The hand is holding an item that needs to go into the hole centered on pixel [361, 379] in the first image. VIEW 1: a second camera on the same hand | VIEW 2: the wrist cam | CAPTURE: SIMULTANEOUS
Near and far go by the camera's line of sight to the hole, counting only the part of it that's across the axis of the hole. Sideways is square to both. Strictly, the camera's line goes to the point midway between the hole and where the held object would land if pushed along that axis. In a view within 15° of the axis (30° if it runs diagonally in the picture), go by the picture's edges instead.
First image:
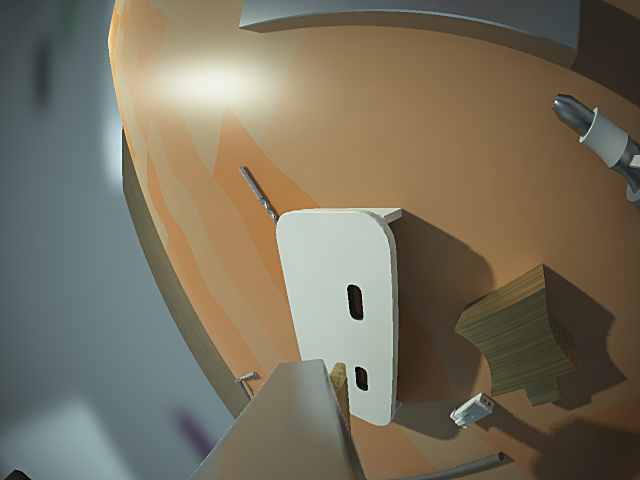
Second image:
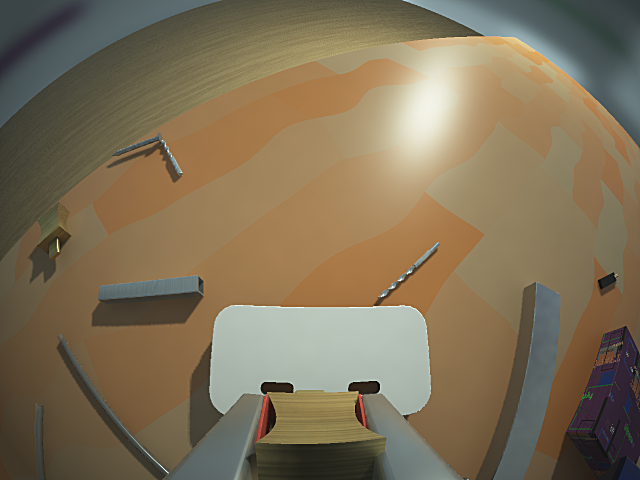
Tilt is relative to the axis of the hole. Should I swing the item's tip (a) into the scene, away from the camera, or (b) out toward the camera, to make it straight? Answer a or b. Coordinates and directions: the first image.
b

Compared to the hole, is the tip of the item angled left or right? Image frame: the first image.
Left.

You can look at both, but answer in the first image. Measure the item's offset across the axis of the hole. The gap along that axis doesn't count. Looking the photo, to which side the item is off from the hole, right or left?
Left

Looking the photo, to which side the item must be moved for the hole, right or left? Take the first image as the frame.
Right

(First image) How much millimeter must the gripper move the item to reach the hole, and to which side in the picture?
7.5 mm to the right

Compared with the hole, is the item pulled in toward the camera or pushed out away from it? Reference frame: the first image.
Pulled in

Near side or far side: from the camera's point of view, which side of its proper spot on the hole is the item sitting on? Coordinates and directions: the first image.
Near side
